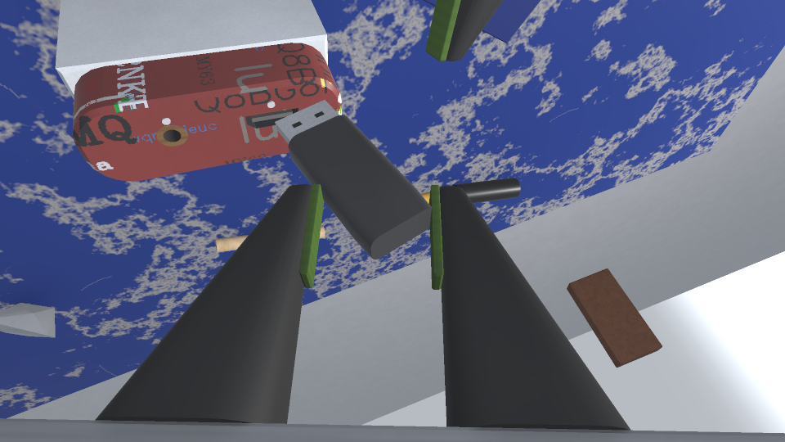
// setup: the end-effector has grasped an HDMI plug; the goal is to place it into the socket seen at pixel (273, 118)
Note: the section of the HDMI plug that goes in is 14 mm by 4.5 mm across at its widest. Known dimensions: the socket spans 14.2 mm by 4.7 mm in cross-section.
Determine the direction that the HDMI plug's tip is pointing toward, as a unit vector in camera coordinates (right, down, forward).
[-0.57, -0.66, 0.48]
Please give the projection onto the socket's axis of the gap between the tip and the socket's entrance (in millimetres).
10.8 mm
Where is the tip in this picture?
[301, 116]
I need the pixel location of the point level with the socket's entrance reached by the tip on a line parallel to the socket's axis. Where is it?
[291, 90]
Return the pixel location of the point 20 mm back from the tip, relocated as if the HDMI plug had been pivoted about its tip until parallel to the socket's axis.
[321, 174]
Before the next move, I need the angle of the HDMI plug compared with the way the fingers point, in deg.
36.2°
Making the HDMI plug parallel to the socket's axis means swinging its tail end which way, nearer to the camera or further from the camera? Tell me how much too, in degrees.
Further, 0.8°
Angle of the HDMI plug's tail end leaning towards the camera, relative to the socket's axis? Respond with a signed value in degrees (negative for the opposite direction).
0.8
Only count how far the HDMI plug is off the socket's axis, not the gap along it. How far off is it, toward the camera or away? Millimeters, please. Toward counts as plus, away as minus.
+7.7 mm
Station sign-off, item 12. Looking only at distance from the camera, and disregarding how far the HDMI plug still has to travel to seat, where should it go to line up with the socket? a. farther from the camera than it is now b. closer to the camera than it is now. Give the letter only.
a
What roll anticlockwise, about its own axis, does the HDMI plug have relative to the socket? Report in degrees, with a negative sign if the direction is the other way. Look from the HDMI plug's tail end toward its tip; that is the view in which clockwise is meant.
5.1
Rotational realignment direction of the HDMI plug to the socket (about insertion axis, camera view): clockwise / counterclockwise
clockwise
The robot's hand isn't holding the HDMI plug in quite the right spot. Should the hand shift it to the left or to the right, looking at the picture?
It should shift it to the left.
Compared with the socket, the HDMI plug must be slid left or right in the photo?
Left
